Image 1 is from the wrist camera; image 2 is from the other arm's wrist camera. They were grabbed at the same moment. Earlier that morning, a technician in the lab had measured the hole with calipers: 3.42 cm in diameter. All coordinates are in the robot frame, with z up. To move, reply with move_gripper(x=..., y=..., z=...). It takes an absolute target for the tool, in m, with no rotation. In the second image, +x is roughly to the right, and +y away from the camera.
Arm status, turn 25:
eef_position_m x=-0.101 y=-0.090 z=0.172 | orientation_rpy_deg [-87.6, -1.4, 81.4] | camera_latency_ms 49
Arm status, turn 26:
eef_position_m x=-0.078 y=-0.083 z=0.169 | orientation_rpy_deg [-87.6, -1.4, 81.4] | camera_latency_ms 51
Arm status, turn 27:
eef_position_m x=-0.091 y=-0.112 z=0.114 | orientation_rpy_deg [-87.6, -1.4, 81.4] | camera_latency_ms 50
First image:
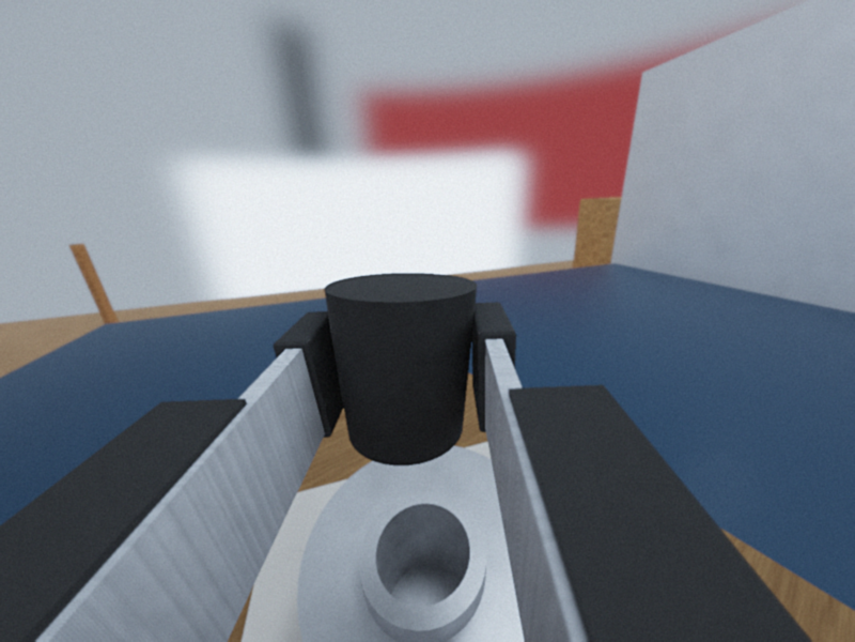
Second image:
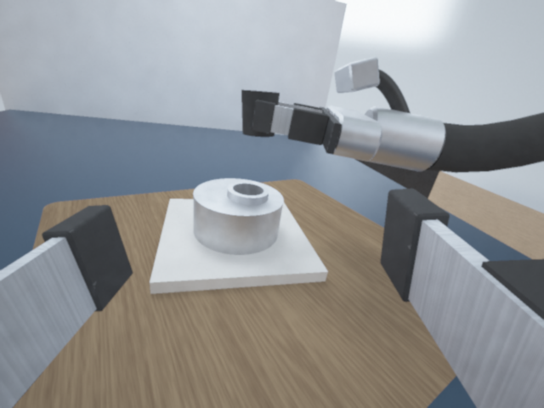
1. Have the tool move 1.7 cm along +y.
move_gripper(x=-0.091, y=-0.095, z=0.114)

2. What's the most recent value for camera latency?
50 ms

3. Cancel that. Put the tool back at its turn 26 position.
move_gripper(x=-0.078, y=-0.083, z=0.169)
